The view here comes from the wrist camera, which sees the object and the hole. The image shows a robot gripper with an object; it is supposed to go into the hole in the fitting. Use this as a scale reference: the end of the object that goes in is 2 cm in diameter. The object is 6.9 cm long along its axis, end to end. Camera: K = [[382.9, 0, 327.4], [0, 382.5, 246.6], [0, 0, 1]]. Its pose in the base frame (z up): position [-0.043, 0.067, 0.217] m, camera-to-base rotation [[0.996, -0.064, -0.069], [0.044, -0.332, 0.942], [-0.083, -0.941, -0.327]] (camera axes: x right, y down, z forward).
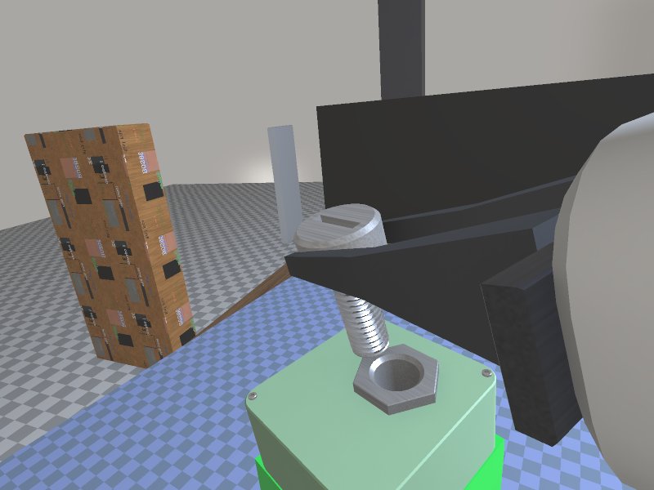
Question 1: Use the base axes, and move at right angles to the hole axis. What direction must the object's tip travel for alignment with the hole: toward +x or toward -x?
+x
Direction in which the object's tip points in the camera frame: [0.26, 0.86, 0.44]
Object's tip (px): (370, 344)
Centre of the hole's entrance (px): (396, 371)
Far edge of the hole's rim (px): (393, 356)
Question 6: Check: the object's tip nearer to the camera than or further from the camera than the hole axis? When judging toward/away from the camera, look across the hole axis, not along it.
Further
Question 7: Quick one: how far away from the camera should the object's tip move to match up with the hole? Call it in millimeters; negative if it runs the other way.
-16
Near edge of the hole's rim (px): (398, 387)
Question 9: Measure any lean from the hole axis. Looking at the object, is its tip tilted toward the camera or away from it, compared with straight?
away
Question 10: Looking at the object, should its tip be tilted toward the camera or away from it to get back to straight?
toward
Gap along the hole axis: 4 mm
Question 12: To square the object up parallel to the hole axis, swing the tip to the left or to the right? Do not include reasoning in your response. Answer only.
Left
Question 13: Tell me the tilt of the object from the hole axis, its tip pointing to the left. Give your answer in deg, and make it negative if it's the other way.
-6
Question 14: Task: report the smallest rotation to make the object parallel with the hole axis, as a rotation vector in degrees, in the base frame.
[-5, 6, 0]
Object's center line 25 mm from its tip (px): (359, 304)
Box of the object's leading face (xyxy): [353, 332, 388, 357]
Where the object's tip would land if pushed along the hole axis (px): (371, 351)
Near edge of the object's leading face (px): (371, 357)
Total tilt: 8°
